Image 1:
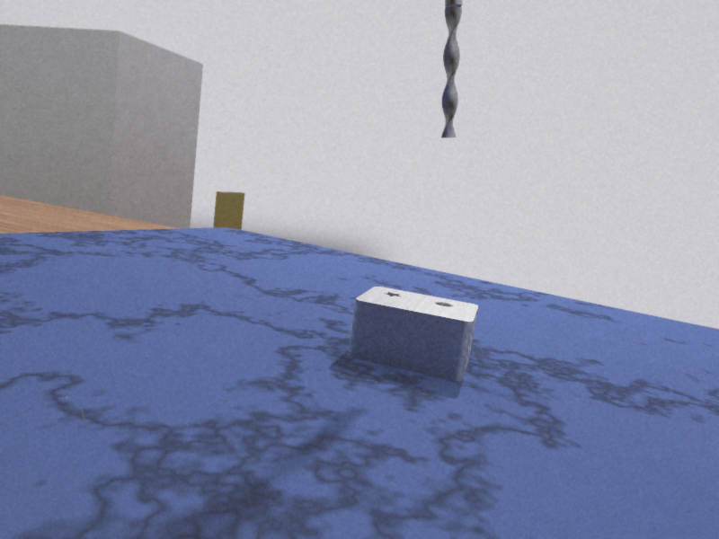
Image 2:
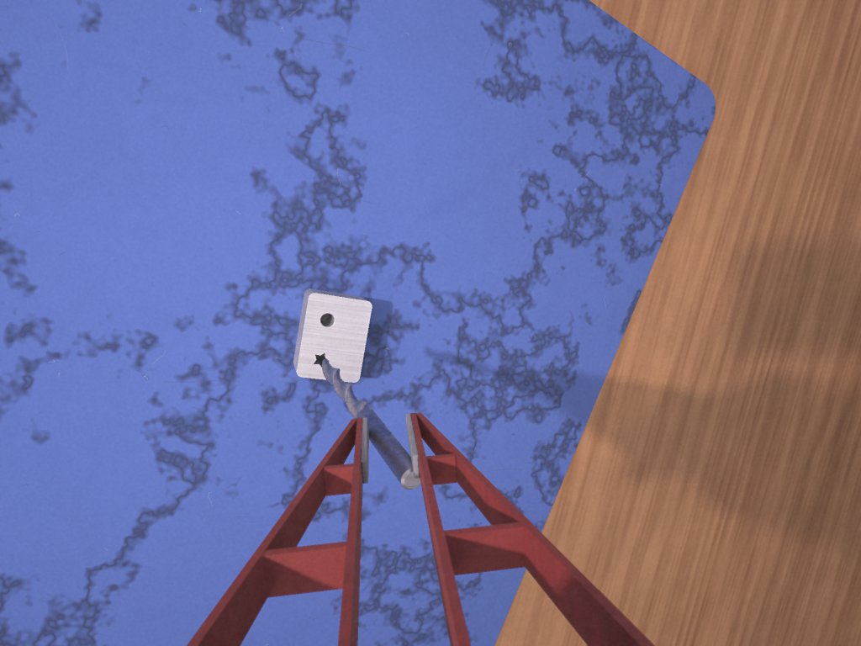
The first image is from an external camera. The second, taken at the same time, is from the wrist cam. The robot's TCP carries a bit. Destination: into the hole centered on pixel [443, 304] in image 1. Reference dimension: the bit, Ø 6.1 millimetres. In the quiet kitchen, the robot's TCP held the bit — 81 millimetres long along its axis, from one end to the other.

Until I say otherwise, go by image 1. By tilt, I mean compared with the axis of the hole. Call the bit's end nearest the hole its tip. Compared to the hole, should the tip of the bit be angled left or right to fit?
Left.
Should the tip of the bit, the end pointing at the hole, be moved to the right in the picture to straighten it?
No
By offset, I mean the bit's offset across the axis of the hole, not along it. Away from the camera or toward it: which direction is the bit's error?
Away from the camera.
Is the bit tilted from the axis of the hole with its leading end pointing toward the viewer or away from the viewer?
away
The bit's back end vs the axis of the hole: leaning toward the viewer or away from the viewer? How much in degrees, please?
toward, 8°
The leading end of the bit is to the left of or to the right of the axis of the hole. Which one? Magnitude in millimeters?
left, 8.1 mm
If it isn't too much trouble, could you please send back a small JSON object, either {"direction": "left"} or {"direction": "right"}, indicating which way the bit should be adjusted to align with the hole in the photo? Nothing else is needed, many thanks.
{"direction": "right"}
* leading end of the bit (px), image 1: (448, 137)
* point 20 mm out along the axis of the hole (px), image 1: (452, 252)
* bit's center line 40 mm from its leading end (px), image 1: (452, 22)
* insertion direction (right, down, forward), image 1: [-0.13, 0.98, 0.17]
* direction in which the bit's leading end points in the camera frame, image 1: [0.01, 0.96, 0.28]
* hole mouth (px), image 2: (327, 320)
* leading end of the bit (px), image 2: (326, 365)
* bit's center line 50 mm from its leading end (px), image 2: (370, 423)
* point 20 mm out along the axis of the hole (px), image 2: (333, 327)
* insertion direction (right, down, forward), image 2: [-0.31, -0.15, 0.94]
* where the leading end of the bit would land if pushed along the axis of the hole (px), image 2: (310, 336)
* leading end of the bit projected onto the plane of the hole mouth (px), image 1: (423, 296)
